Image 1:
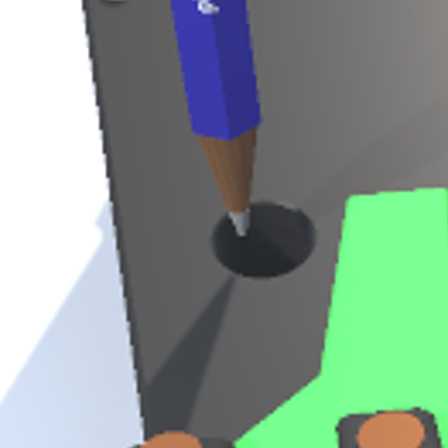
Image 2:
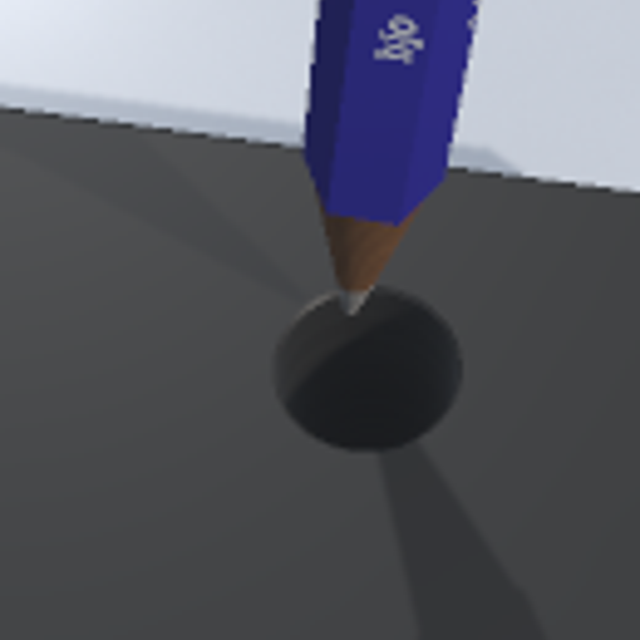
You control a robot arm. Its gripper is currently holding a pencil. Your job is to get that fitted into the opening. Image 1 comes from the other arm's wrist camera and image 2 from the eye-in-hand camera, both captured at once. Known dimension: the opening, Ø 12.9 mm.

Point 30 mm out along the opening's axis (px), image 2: [361, 137]
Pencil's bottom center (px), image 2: [350, 309]

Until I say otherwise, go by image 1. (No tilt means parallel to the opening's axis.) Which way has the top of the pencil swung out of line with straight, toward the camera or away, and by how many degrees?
Away from the camera, 5.2°

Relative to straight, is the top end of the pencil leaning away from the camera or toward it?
It leans 5.2 degrees away from the camera.

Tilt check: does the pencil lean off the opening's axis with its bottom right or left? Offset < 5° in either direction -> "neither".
neither
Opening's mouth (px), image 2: [367, 367]
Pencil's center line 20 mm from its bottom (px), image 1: [223, 108]
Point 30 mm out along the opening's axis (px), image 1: [244, 63]
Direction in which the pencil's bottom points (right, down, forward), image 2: [-0.12, 0.49, 0.86]
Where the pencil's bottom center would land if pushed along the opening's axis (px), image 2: [351, 331]
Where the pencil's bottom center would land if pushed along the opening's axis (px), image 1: [244, 251]
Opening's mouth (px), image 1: [263, 238]
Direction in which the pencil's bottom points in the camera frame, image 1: [0.00, 0.71, 0.70]
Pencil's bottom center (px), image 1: [242, 234]

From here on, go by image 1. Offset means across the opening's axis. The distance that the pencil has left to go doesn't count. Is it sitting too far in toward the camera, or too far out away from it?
Too far in toward the camera

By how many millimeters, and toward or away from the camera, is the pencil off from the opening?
2 mm toward the camera.
